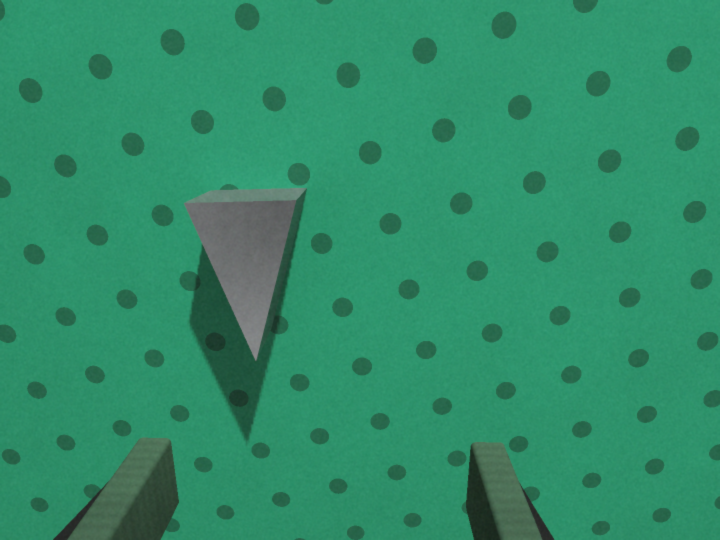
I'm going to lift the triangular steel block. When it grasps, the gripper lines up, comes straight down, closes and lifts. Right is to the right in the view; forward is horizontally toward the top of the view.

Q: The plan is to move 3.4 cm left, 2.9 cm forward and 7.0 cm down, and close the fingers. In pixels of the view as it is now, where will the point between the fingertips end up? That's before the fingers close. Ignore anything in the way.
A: [236, 255]

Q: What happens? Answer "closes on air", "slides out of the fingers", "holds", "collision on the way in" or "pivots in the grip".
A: holds
